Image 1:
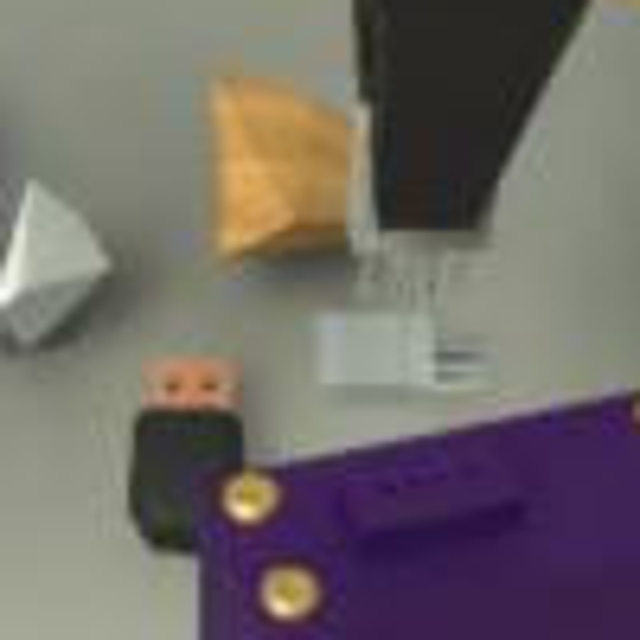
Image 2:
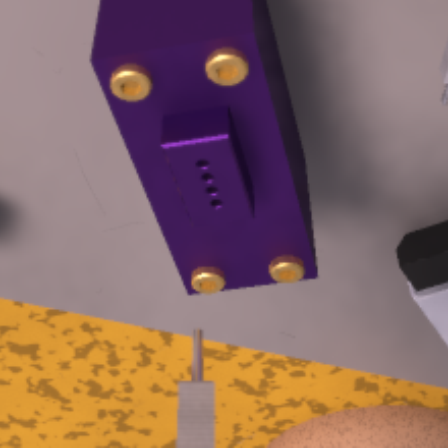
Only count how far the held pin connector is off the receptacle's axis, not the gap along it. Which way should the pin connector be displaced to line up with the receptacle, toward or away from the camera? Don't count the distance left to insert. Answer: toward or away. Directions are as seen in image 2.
away

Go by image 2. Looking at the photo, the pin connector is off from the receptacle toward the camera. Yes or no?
Yes

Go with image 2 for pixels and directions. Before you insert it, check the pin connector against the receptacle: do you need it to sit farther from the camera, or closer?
Farther

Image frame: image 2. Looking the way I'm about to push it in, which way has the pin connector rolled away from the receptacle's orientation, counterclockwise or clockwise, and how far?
Clockwise, 13°.

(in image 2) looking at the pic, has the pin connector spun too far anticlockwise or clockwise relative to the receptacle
clockwise

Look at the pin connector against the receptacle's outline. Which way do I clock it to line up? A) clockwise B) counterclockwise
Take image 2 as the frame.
B

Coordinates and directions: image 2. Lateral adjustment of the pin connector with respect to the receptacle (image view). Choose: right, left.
Right
